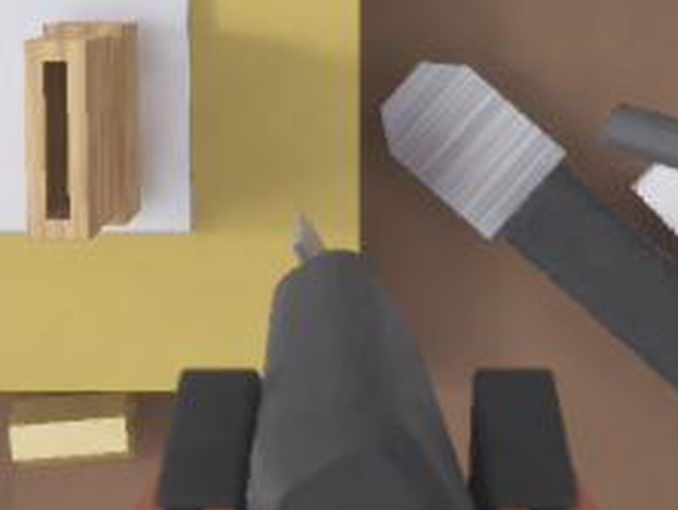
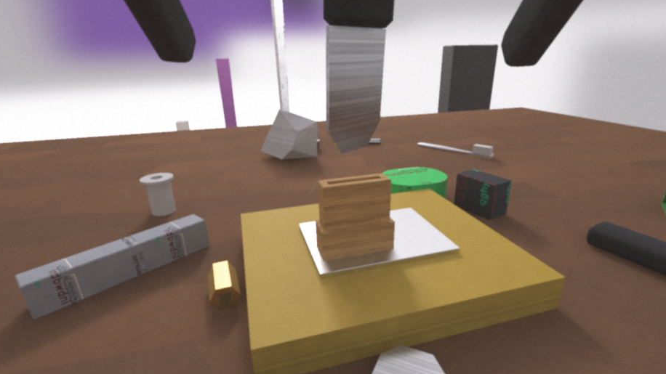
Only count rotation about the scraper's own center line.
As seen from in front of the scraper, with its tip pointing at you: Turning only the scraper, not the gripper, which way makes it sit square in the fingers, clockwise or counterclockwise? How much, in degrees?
30 degrees counterclockwise
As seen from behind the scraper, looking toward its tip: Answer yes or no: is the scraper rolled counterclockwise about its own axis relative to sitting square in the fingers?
Yes
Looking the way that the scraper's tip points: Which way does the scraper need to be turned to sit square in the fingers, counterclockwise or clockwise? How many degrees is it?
30 degrees clockwise
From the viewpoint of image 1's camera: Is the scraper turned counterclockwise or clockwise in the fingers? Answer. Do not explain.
Counterclockwise
